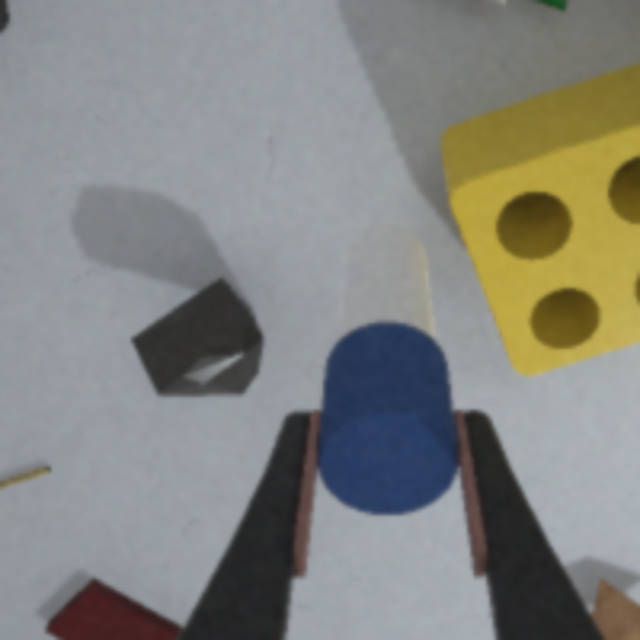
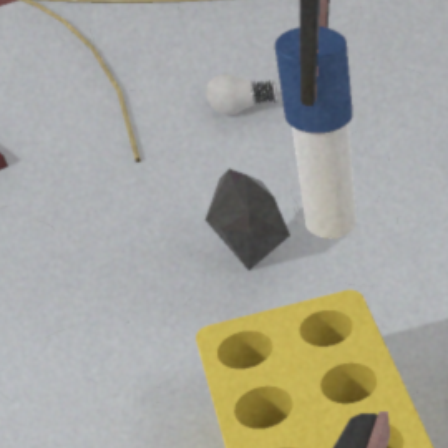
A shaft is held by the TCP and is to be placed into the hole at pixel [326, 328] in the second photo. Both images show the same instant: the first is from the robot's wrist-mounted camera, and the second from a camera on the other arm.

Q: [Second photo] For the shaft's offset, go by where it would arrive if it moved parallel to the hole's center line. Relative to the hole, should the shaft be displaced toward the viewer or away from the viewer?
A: Toward the viewer
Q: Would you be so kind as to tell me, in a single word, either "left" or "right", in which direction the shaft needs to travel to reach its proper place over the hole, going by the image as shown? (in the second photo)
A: left
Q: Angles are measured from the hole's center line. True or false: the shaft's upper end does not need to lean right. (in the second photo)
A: true
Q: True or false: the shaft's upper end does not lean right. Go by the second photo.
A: false
